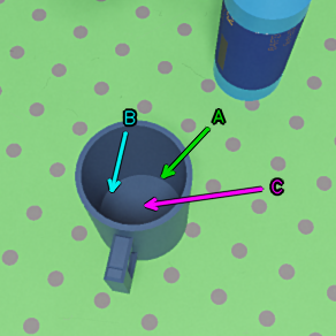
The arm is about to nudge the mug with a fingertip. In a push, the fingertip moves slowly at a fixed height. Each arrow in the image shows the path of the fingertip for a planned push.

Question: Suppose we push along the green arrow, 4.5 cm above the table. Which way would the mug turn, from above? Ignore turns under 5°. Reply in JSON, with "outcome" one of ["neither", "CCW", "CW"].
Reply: {"outcome": "neither"}
